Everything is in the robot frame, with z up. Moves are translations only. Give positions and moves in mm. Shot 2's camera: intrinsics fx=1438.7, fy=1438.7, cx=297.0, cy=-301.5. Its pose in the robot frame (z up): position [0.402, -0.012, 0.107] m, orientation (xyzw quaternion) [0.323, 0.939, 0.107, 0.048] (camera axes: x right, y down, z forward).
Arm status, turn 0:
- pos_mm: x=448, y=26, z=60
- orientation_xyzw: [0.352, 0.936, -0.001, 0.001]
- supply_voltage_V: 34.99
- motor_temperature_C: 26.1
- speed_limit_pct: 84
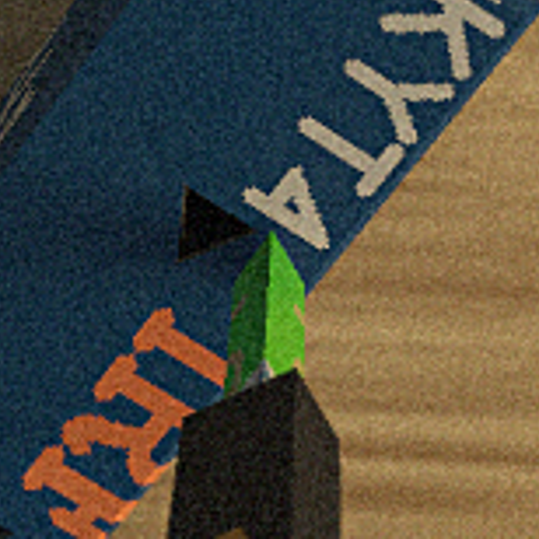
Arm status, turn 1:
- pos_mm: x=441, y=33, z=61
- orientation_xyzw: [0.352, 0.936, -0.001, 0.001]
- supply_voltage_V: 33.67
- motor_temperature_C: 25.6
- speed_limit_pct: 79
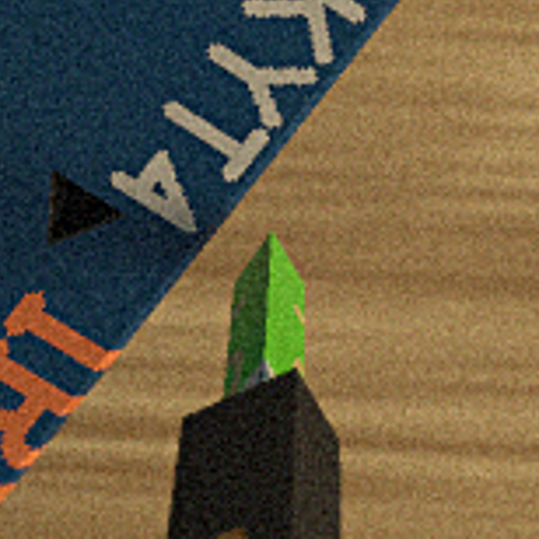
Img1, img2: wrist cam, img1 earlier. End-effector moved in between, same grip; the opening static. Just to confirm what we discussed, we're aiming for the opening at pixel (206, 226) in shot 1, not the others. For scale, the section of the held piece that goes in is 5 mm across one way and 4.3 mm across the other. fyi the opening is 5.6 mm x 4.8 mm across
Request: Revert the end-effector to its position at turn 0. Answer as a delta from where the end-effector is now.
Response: x=7, y=-7, z=-1
